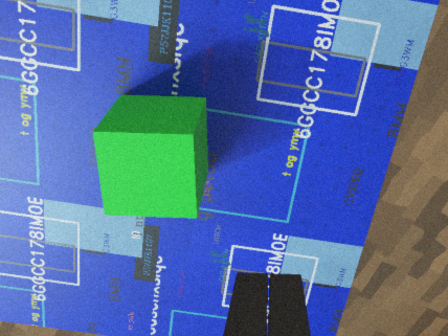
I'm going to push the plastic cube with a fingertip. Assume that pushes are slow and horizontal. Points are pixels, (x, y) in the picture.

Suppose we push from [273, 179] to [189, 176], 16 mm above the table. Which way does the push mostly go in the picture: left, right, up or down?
left

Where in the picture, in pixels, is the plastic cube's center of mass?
[157, 154]

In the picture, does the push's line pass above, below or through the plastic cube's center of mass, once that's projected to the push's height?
Below it

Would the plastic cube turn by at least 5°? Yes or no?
Yes
